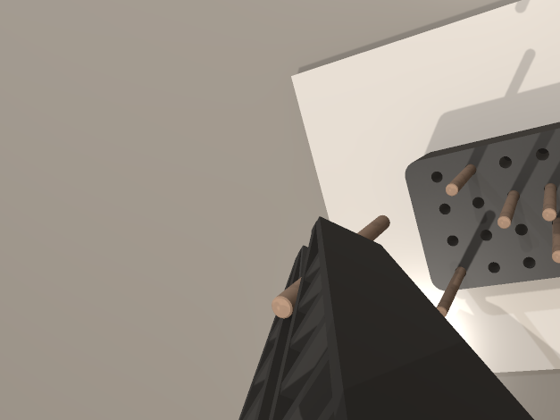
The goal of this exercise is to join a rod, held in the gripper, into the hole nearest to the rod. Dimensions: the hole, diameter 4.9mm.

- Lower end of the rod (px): (383, 222)
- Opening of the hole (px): (436, 177)
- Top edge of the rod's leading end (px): (383, 214)
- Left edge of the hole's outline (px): (431, 176)
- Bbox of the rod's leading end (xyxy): [376, 214, 390, 229]
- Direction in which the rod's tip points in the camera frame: [0.38, -0.18, 0.91]
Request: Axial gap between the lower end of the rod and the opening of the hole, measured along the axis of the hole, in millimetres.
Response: Unclear when looking along the axis: probably 60 to 85 mm. A look from the side would help.
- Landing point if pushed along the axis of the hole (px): (436, 176)
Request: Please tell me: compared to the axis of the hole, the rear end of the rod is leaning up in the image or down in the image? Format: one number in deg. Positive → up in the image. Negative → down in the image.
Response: 0
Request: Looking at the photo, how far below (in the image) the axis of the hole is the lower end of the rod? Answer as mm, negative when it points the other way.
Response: 0.0
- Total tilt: 0 degrees
